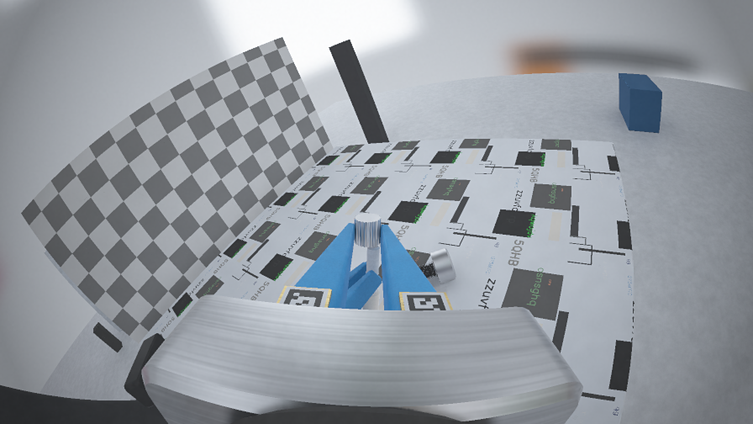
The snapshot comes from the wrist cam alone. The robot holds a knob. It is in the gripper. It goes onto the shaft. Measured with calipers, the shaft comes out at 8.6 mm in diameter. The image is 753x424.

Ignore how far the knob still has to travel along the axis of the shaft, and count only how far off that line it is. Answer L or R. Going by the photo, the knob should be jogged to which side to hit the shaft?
R
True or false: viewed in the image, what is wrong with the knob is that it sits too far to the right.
False
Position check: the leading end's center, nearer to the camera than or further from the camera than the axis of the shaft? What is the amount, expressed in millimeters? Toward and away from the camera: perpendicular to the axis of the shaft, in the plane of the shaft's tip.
0.2 mm nearer
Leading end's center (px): (367, 241)
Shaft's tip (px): (373, 246)
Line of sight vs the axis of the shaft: 66°
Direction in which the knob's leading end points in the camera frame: [-0.01, 0.94, 0.33]
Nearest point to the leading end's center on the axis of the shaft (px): (373, 241)
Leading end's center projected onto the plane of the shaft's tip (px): (367, 245)
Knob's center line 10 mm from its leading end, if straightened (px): (368, 227)
